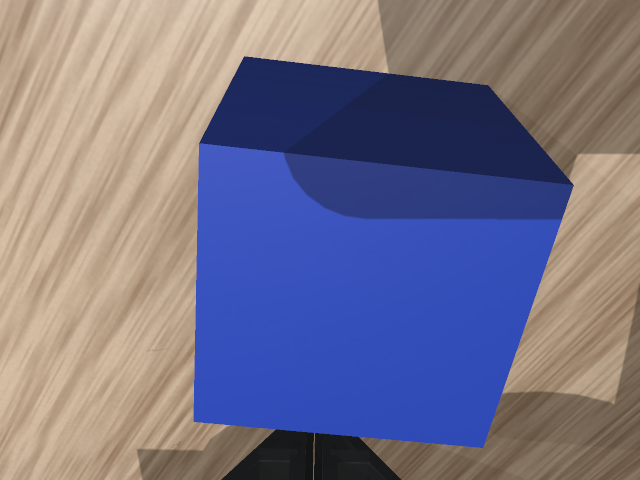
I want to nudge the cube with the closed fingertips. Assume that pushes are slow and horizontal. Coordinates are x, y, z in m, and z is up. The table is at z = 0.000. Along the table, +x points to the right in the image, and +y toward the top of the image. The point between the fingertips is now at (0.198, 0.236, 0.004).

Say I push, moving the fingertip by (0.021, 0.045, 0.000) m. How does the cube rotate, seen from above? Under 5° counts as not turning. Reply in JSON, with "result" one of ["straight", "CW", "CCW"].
{"result": "CCW"}
